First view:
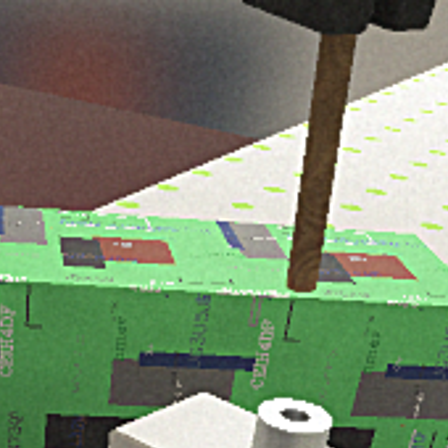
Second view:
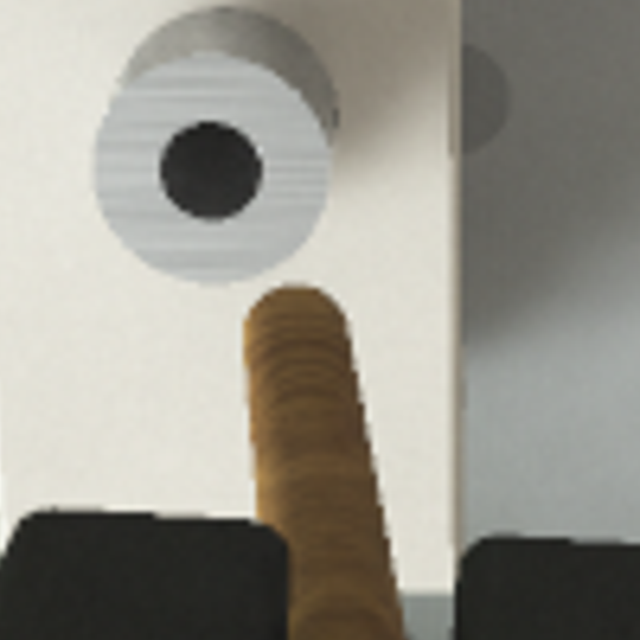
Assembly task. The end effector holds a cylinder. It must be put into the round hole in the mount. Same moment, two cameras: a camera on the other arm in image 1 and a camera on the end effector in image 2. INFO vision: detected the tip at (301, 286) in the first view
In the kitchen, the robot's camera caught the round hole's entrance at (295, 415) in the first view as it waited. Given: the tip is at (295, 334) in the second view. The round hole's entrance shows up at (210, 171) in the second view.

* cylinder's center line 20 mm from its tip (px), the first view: (318, 168)
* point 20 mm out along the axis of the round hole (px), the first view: (317, 315)
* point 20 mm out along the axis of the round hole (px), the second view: (181, 279)
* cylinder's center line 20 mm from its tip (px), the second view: (317, 491)
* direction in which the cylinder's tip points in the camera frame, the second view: [-0.01, -0.34, 0.94]
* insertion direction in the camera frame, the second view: [0.09, -0.34, 0.94]
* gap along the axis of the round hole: 26 mm
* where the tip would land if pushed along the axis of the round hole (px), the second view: (317, 184)
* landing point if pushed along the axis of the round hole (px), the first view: (272, 422)

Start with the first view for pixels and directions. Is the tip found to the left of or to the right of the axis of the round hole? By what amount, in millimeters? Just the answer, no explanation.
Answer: left, 4 mm

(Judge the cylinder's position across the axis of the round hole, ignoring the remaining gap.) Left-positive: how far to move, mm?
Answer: -4 mm

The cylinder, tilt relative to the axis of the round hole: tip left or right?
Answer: right

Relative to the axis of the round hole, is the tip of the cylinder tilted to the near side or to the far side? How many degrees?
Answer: far side, 5 deg

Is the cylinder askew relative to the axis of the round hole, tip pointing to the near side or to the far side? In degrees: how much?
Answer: far side, 5 deg

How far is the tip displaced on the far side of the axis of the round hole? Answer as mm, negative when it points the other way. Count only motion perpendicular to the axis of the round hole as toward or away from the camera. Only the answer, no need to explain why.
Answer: -5

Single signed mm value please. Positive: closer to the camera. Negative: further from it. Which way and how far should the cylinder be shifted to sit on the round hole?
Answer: -5
